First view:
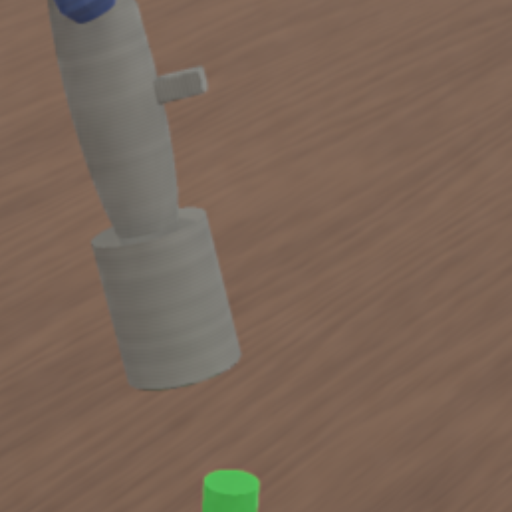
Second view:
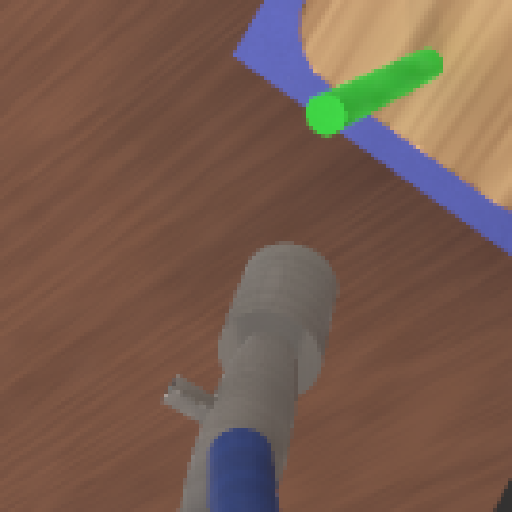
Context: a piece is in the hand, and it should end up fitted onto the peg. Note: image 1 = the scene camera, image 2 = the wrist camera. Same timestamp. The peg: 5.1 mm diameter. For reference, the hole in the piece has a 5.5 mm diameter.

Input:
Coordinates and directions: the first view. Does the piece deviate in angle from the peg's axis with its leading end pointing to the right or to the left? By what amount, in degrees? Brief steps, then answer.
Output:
Leading end at (184, 370)
30 mm back along its center line: (113, 93)
If it were straight, that would be at (199, 91)
The difference has a component of 87.7 px to the left
At about 10.26 px/mm, that's 87.7 / 10.26 = 8.5 mm
Its rear end leans asin(8.5 / 30) = 16° that way, so its leading end points to the right
Answer: right, 16°

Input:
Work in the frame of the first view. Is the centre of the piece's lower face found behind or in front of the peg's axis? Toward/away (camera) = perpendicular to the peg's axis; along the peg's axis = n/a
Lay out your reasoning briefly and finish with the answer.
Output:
The first view: leading end at (184, 370), peg at (231, 482)
The second view: leading end at (290, 283), peg at (325, 114)
Let g be the gap along the axis, d the offset away from the first view's camera, and s the offset to the right in the first view
s ≈ -5.2 mm
In the first view it looks 11.4 mm out along the axis: 0.89 g + 0.46 d + 0.01 s = 11.4
In the second view it looks 17.1 mm across the axis (down is positive): 0.61 d - 0.79 s = 17.1
Solving: g = 1.9 mm, d = 21.3 mm
Answer: behind

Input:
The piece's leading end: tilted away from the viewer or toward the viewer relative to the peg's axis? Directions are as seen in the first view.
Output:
toward

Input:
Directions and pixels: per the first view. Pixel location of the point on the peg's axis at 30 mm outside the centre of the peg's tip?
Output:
(251, 183)

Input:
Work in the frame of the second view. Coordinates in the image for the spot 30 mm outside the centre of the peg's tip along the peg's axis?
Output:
(220, 165)

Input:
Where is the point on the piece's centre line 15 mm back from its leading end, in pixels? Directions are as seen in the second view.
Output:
(270, 352)

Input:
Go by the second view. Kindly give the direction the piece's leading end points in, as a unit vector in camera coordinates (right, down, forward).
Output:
[0.26, -0.39, 0.89]

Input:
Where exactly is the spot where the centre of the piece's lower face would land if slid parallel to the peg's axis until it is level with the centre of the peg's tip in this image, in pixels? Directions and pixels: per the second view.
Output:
(296, 278)

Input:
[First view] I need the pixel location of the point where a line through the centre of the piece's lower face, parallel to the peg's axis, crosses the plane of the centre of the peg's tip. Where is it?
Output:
(183, 386)

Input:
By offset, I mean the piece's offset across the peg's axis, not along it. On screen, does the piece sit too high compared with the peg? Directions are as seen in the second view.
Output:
No

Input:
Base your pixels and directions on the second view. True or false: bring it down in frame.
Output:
False
